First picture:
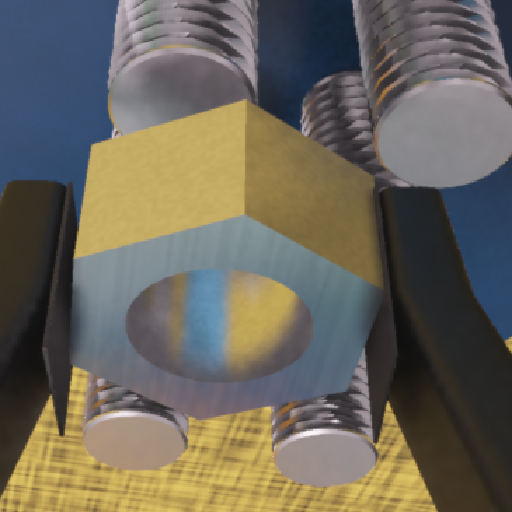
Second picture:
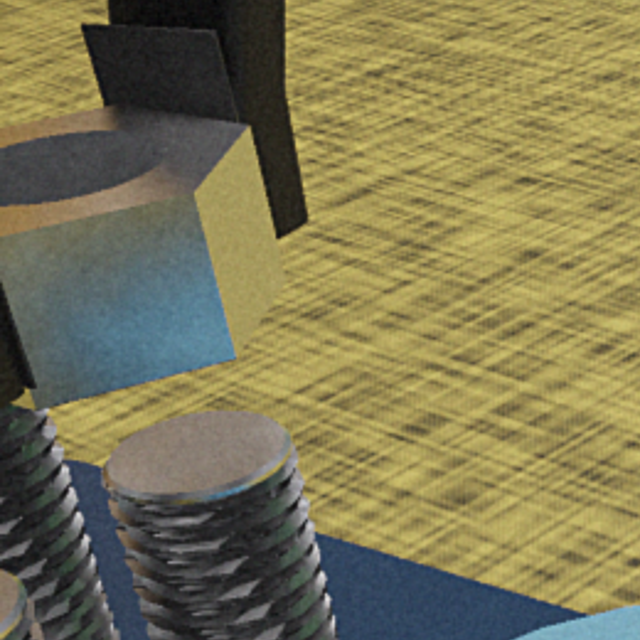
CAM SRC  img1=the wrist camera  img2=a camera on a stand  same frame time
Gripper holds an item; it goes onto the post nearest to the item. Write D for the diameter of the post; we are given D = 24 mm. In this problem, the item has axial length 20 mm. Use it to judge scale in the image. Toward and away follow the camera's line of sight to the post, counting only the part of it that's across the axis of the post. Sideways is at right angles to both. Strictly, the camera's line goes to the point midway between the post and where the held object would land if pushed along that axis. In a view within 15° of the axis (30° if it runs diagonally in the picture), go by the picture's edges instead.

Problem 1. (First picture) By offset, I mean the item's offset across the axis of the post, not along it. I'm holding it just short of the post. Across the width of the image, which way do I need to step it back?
To the left.
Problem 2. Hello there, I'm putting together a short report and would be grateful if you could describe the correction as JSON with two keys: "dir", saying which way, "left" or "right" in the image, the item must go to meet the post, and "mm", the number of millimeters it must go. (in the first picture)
{"dir": "left", "mm": 7}
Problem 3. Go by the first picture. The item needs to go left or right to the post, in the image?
Left
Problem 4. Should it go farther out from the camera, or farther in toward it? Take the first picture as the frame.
Farther in toward the camera, 3 mm.
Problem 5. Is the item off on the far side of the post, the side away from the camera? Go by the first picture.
Yes
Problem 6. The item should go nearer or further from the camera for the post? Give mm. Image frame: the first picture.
Nearer, 3 mm.
